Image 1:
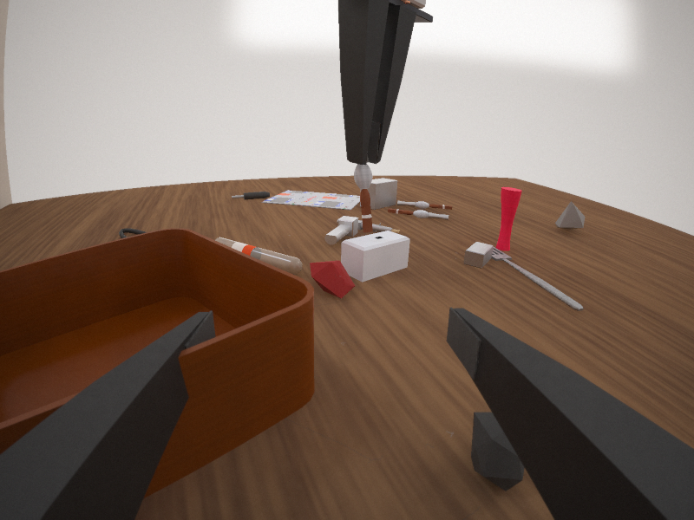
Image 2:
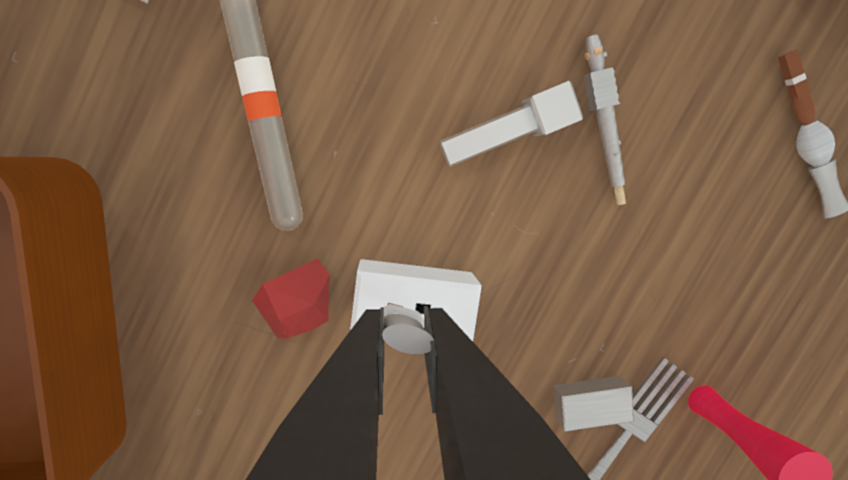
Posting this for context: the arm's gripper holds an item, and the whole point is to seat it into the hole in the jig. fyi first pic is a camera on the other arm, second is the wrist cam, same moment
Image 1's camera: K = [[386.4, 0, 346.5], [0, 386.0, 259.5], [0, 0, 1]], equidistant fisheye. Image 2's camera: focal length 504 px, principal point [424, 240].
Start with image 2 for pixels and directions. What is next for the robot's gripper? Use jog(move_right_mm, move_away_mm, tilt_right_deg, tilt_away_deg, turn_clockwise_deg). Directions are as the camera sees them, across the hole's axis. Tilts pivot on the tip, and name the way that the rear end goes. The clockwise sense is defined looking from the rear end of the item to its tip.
jog(11.0, 3.5, -3, 11, -8)

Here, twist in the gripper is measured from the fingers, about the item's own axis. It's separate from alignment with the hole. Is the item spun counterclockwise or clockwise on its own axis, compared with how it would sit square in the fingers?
Clockwise
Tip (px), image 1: [368, 232]
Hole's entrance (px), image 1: [378, 237]
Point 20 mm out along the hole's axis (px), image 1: [380, 212]
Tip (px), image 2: [394, 309]
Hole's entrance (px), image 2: [422, 308]
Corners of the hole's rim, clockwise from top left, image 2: [415, 302], [431, 304], [429, 315], [414, 313]
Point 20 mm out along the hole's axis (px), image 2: [426, 325]
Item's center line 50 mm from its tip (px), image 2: [402, 325]
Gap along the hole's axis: 6.2 mm
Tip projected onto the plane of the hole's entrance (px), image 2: [393, 304]
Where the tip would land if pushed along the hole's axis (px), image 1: [367, 240]
